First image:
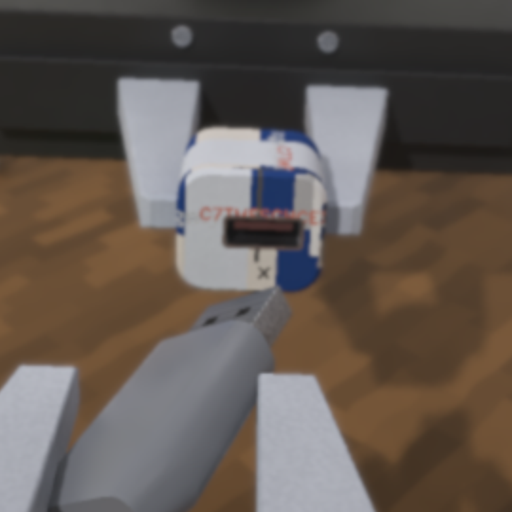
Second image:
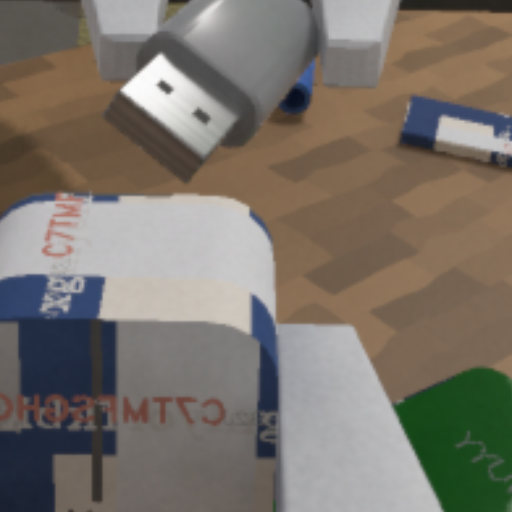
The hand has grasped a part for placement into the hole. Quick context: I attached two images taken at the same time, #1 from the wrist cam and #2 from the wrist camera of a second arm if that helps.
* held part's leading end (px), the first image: [250, 309]
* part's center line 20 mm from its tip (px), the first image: [187, 396]
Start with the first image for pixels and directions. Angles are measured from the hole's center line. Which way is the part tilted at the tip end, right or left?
Right
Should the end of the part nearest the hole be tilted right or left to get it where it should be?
left
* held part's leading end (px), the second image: [152, 137]
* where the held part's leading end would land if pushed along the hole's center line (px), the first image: [251, 221]
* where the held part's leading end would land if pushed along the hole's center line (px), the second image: [132, 278]
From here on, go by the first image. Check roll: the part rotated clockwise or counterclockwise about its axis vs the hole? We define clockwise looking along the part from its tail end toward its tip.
counterclockwise
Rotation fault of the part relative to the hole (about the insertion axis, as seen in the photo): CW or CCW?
CCW
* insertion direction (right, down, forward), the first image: [0.00, -0.30, 0.96]
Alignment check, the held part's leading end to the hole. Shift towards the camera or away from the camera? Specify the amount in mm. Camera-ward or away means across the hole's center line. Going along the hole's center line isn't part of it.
2.0 mm away
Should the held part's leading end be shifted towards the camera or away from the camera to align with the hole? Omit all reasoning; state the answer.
away
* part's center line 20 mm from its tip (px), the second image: [221, 65]
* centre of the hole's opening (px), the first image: [263, 233]
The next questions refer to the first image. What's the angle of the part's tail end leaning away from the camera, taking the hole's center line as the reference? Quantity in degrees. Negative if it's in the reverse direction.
-1
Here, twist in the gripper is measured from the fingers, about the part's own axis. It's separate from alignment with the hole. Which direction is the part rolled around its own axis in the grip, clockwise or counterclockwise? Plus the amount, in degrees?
30° counterclockwise
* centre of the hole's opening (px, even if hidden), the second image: [109, 296]
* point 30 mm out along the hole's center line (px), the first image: [264, 341]
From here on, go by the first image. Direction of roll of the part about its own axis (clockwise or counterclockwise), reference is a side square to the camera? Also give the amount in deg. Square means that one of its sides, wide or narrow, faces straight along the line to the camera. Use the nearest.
31° clockwise
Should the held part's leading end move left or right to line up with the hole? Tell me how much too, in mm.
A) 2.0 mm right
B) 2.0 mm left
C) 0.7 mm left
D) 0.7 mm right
A
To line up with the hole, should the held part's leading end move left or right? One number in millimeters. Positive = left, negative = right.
-2.0
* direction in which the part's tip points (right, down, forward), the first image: [0.36, -0.26, 0.90]
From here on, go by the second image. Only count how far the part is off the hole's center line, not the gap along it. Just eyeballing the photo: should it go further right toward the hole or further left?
It should go further left.
